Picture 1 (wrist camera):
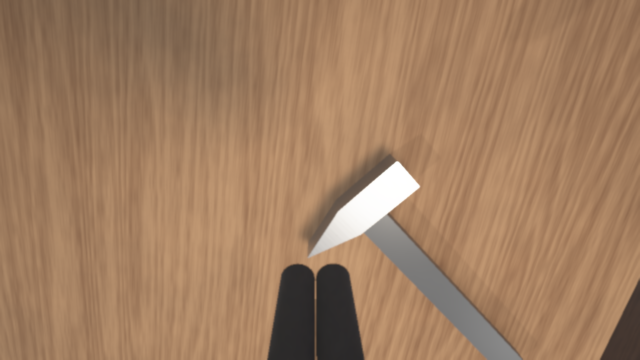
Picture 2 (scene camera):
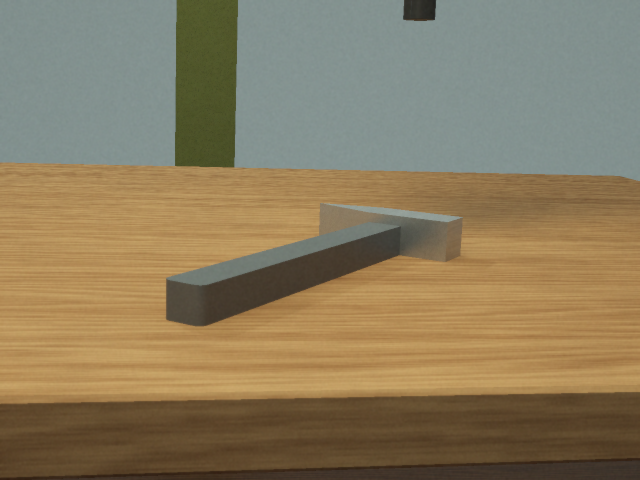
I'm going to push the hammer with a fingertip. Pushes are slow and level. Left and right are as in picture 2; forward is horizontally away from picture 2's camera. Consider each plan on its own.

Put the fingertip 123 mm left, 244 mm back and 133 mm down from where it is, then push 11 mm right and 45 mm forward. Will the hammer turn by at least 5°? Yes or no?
No

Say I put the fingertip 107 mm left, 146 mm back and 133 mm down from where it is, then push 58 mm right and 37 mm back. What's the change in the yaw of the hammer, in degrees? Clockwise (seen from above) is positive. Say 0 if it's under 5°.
-25

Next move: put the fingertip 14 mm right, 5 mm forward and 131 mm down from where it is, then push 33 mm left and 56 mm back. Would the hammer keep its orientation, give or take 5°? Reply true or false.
true

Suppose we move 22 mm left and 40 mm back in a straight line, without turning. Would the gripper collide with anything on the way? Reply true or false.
false

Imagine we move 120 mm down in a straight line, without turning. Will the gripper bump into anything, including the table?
No

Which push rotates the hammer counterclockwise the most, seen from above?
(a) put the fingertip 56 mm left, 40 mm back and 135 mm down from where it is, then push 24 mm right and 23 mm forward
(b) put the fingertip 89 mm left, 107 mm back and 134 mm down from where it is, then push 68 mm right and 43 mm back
(b)
